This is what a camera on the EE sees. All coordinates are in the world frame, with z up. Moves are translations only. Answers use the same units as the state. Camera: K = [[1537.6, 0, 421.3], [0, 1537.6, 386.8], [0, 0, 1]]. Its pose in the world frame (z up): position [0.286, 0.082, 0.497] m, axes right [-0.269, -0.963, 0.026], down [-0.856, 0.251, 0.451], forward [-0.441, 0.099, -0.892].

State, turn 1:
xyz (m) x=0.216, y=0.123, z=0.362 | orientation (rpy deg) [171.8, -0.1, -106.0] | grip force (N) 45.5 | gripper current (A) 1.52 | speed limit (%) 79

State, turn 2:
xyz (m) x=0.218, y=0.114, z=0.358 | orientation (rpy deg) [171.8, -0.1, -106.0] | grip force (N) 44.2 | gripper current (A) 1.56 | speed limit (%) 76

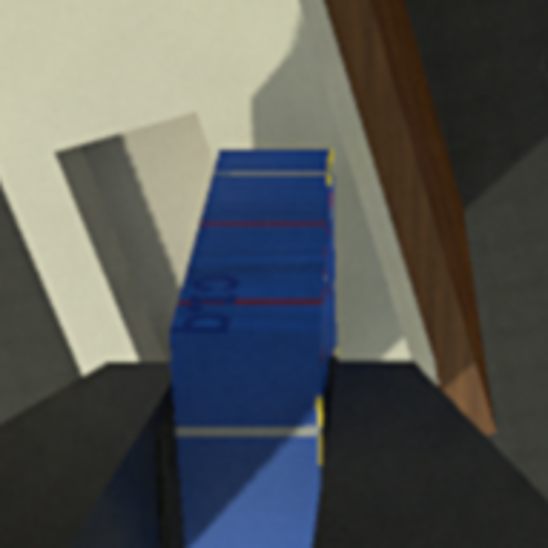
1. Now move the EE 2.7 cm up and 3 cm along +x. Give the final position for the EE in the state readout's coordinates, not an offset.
x=0.248, y=0.114, z=0.385
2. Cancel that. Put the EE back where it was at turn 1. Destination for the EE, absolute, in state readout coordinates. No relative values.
x=0.216, y=0.123, z=0.362
